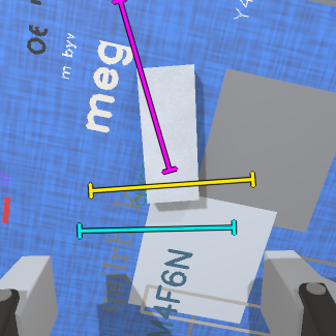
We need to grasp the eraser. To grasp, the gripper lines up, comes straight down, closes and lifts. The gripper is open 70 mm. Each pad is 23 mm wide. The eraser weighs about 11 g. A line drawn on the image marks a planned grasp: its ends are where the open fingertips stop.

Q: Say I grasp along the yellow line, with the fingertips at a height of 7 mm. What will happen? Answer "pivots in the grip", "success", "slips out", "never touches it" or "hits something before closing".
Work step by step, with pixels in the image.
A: Open fingertips: (90, 190) and (252, 179)
Way in: clear.
The fingers overlap it by 5 mm from their tips.
Width at the pads: 21 mm
Once gripped, the pads press on it head-on.
Weight: about 11 g
Center of mass: (168, 135), 20 mm horizontally from the middle of where it's gripped
The pads can hold that.
Answer: success
